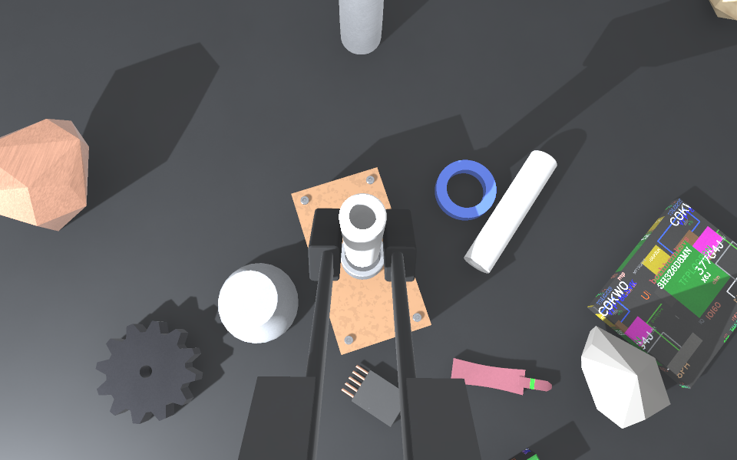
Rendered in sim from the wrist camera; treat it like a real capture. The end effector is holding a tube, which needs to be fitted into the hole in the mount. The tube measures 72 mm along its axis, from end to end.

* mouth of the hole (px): x=362, y=253
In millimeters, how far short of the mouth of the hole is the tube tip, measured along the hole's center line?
Can't tell exactly from nearly end-on: probably 0 to 13 mm. A side view would help.
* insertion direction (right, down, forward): [-0.01, 0.19, 0.98]
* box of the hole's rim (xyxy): [344, 235, 381, 271]
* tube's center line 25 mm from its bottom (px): x=362, y=240
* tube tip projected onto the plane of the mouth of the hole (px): x=362, y=251
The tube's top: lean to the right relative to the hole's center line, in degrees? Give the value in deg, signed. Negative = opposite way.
0
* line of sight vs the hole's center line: 9 degrees
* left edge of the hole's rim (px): x=344, y=253
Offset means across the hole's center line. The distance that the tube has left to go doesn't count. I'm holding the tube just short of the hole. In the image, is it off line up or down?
up
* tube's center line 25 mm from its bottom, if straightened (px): x=362, y=240
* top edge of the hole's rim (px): x=362, y=235
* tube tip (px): x=362, y=250
